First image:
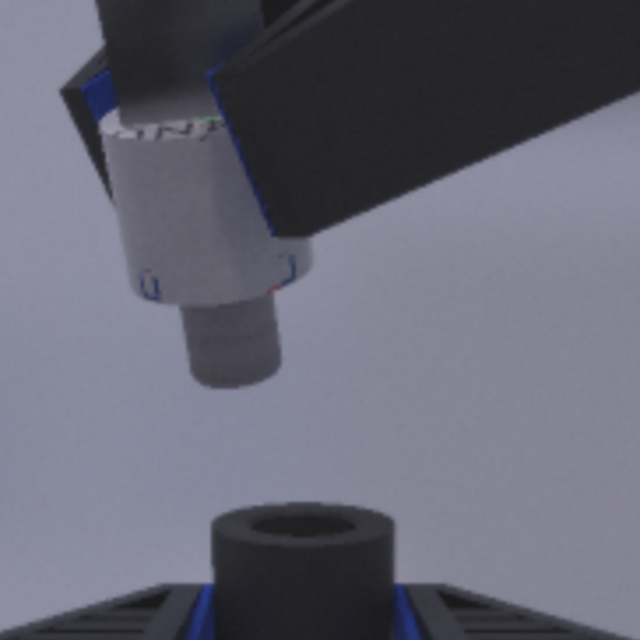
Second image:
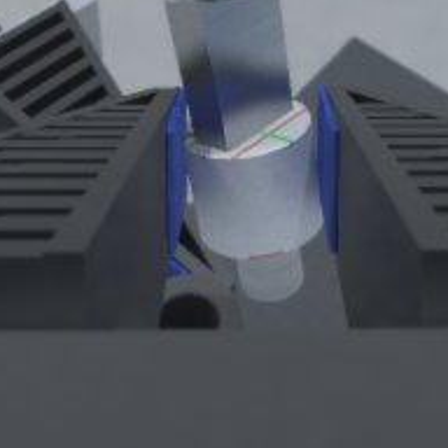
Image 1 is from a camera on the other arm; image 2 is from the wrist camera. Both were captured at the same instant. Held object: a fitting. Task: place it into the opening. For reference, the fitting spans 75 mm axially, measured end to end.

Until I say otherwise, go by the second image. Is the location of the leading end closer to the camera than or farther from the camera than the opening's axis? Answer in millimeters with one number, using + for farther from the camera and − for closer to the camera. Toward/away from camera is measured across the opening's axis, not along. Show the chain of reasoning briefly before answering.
The second image: leading end at (272, 281), opening at (187, 319)
The first image: leading end at (237, 369), opening at (303, 522)
Let g be the gap along the axis, d the offset away from the second image's camera, and s the offset to the right in the second image
s ≈ 12.6 mm
In the second image it looks 3.8 mm out along the axis: 0.57 g + 0.82 d - 0.06 s = 3.8
In the first image it looks 14.6 mm out along the axis: 0.97 g - 0.16 d + 0.17 s = 14.6
Solving: g = 12.3 mm, d = -3.0 mm
So: -3.0
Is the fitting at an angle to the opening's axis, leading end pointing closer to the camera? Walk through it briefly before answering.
If it were straight, the fitting would be seen about 37° from end-on
It's seen about 54° from end-on
Its rear end leans 54 - 37 = 17° farther from the camera, so its leading end points closer to the camera
So: Yes
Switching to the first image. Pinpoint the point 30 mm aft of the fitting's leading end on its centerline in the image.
(188, 50)
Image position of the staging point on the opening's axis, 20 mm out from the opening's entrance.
(303, 298)
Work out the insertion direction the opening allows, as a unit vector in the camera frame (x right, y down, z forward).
[0.00, 0.98, 0.21]
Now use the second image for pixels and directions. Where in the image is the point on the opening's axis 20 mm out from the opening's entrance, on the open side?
(180, 232)
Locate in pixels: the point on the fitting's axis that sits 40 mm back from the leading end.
(227, 19)
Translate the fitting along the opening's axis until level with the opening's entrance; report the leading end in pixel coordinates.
(271, 333)
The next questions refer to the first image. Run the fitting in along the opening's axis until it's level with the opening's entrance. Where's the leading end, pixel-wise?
(238, 495)
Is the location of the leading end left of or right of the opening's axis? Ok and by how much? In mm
Left, 6.1 mm
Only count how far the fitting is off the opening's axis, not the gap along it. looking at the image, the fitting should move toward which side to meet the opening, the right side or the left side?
the right side
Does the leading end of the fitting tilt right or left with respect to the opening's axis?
Right
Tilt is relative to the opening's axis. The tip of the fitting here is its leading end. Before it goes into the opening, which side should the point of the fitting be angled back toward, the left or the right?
It should be angled back toward the left.
